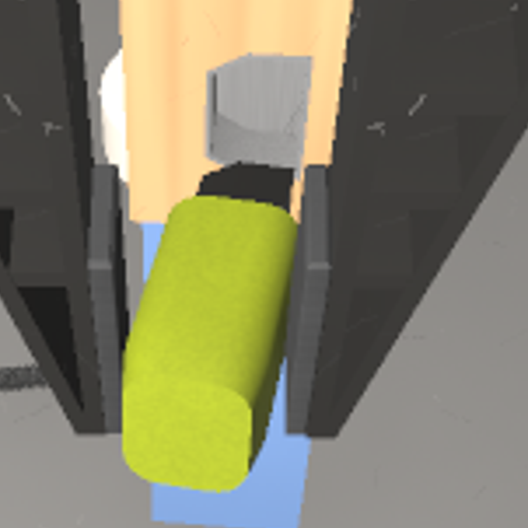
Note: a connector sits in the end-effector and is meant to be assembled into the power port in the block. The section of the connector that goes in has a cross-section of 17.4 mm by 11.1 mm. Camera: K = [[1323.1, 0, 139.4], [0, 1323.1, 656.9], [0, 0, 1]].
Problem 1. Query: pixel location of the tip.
(244,221)

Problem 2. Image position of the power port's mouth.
(255,118)

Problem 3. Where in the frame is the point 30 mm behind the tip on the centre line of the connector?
(197,392)

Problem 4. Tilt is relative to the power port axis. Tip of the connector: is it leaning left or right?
Right.

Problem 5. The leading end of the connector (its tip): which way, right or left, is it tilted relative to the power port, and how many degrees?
Right, 6°

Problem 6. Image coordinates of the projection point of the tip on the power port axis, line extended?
(245,205)

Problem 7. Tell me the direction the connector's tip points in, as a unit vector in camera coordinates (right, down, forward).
[0.22, -0.81, 0.54]

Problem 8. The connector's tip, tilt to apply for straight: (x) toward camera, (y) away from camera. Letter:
x

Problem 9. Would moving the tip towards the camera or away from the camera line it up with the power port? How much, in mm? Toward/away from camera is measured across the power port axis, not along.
towards, 2.7 mm

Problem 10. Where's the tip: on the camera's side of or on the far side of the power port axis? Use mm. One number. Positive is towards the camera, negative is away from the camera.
-2.7
